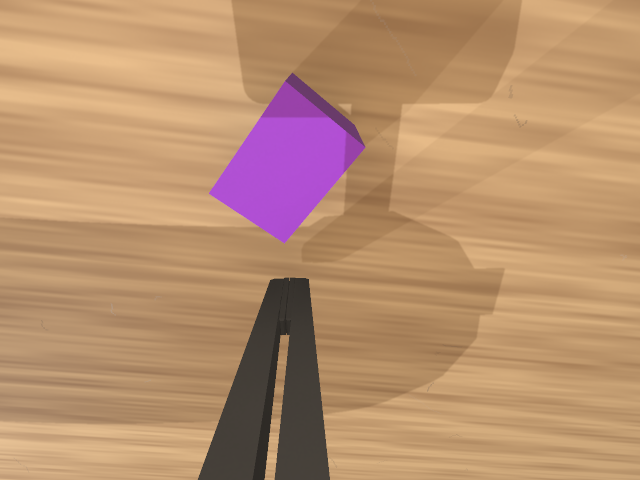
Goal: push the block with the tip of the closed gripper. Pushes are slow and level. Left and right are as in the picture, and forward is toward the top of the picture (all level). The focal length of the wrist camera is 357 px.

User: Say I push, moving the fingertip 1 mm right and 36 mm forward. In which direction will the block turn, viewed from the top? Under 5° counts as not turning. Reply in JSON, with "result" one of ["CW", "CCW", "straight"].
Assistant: {"result": "straight"}

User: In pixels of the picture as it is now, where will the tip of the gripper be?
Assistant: (290, 195)
